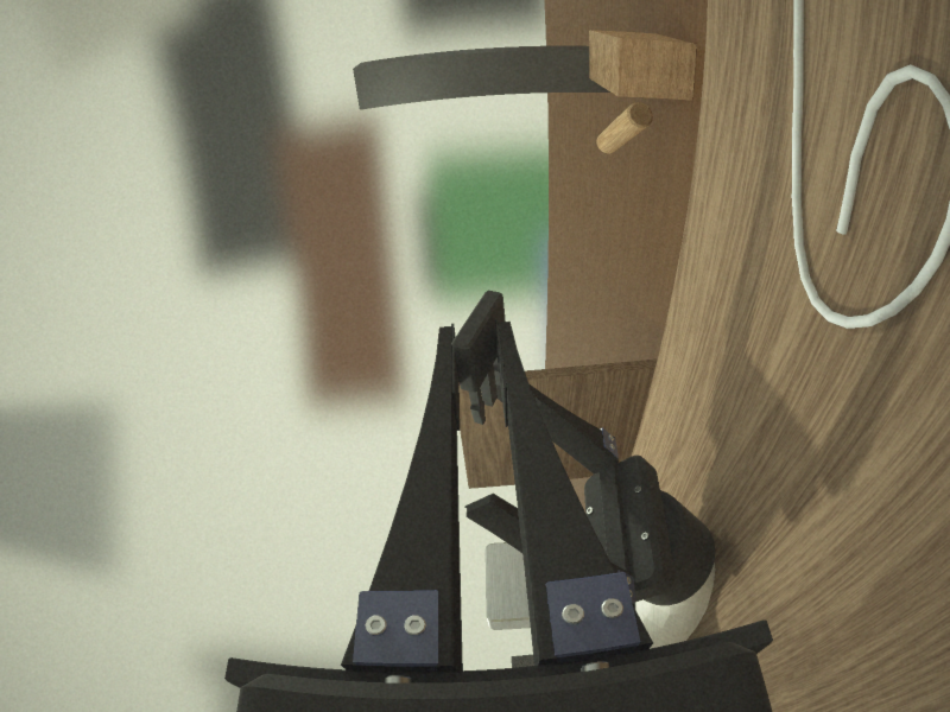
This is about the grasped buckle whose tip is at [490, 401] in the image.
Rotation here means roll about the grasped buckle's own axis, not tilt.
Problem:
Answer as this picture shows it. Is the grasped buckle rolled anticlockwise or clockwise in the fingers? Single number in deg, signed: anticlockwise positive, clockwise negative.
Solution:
-27.1
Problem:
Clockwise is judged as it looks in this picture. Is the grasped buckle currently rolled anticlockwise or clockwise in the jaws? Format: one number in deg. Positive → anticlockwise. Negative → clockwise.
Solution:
-27.1
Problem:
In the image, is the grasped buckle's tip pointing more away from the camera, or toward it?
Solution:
Away
